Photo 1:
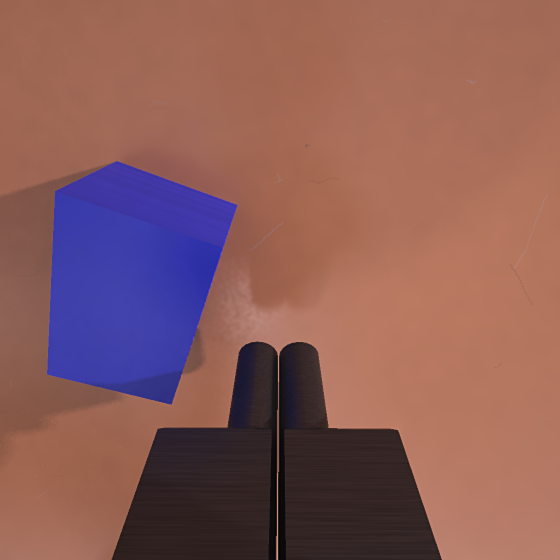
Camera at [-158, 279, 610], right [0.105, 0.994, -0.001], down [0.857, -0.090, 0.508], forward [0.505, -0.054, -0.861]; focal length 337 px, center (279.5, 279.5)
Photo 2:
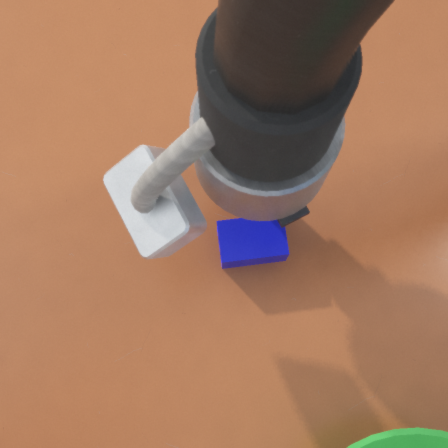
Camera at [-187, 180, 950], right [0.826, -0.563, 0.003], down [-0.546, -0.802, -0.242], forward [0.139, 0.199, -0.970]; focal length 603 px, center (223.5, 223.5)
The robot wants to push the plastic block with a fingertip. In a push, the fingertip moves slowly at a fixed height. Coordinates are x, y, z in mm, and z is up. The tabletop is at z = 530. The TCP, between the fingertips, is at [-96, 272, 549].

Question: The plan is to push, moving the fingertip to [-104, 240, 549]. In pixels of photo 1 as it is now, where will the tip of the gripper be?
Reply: [144, 353]

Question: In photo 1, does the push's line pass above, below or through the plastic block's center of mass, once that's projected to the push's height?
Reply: Below it

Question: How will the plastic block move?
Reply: It slides, and turns clockwise by about 40° (seen from above).

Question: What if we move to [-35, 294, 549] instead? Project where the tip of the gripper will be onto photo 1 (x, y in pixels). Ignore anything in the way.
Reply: [361, 493]
